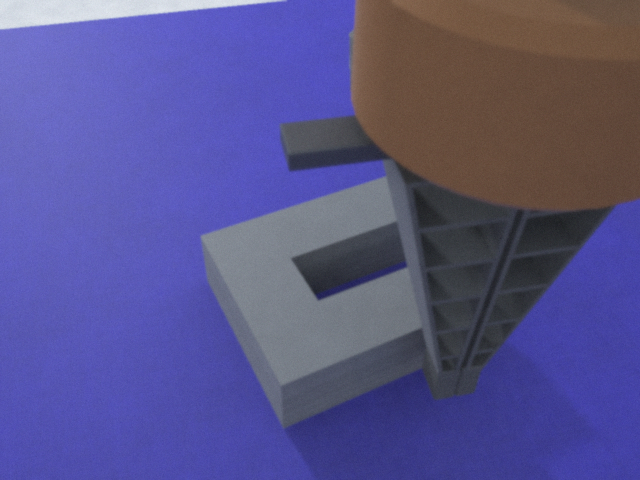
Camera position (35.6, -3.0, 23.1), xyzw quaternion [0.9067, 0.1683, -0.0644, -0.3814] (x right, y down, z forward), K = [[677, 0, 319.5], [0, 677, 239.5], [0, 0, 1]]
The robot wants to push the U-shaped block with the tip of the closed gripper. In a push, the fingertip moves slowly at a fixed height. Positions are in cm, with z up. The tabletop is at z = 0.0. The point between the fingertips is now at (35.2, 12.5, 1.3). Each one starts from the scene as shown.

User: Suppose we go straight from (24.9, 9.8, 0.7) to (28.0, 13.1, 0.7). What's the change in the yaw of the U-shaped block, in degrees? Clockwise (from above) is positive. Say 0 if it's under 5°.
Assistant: 0

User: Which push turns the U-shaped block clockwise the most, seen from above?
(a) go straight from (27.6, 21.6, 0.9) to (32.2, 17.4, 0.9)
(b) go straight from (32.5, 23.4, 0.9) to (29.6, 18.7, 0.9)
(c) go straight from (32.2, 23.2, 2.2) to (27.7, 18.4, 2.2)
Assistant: (a)

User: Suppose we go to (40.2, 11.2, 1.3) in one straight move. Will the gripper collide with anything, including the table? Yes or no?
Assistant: No
